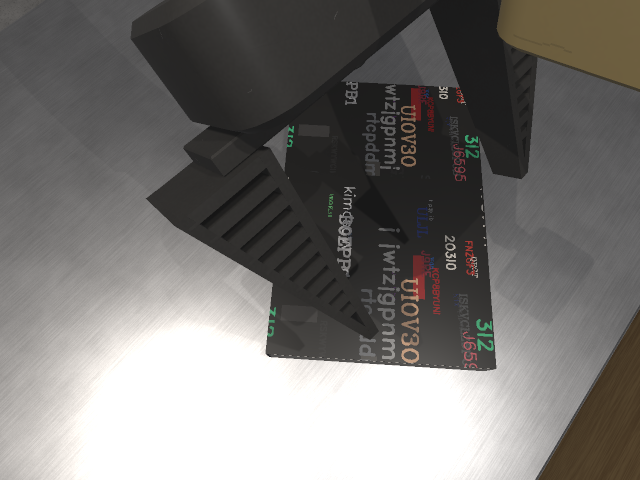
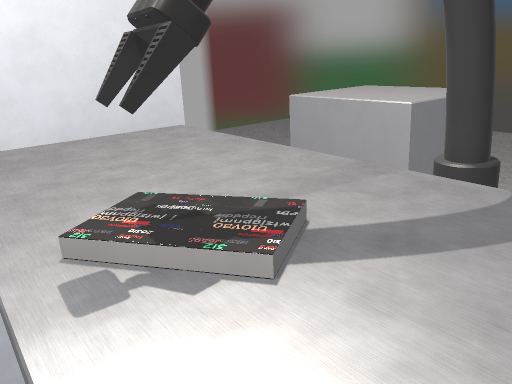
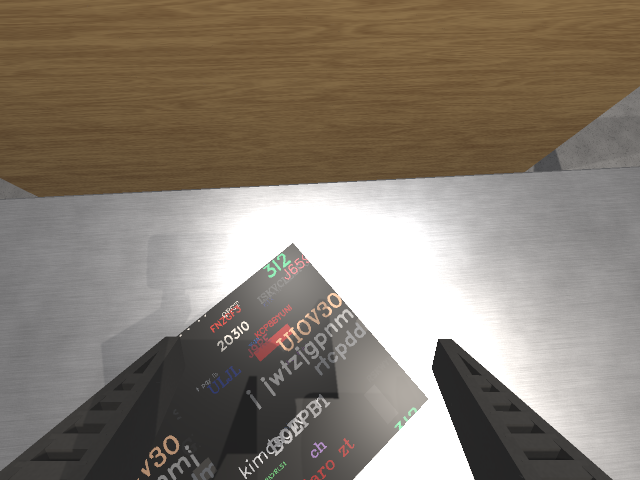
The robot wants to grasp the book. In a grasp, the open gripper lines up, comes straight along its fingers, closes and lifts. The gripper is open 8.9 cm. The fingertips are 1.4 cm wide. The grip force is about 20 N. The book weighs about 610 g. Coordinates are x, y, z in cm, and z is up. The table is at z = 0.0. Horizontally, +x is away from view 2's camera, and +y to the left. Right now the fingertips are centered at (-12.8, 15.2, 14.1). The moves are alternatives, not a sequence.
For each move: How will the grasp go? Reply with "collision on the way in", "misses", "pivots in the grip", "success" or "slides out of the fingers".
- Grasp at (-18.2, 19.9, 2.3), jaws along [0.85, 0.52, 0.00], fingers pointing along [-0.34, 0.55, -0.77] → slides out of the fingers
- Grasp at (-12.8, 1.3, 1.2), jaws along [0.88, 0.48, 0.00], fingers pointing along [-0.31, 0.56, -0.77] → collision on the way in
